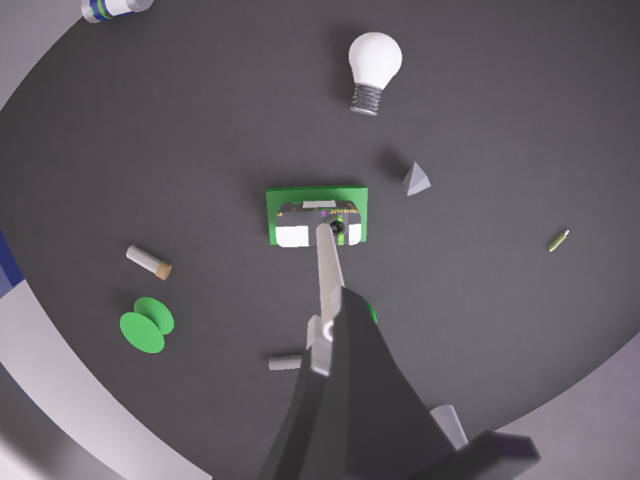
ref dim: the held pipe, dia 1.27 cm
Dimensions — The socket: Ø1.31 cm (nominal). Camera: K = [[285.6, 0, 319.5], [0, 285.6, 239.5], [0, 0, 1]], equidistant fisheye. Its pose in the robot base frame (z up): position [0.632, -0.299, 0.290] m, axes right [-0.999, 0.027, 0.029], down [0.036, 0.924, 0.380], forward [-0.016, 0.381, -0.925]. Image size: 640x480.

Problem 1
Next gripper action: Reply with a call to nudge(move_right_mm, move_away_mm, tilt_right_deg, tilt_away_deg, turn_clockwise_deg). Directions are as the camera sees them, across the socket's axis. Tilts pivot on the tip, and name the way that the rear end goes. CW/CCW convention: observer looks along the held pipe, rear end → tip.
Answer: nudge(11.3, 5.7, -1, 2, 0)
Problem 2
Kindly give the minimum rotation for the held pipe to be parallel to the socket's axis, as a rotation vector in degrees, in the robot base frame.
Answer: [-2, 0, 0]
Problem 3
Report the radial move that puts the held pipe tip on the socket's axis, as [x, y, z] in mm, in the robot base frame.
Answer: [-12.0, 3.8, 0.0]
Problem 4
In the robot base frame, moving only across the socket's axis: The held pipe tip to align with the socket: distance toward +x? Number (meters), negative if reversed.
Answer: -0.0120
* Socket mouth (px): (336, 227)
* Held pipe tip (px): (324, 230)
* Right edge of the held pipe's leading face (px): (331, 229)
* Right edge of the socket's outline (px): (344, 226)
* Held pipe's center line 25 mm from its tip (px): (325, 241)
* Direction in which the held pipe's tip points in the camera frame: [-0.03, -0.34, 0.94]
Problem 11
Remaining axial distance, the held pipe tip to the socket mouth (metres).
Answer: Can't tell exactly from this far: about 0.0000 to 0.0240 m. A closer look would settle it.
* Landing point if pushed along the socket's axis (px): (323, 224)
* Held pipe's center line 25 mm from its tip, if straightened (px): (325, 242)
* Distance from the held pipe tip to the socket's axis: 0.0126 m
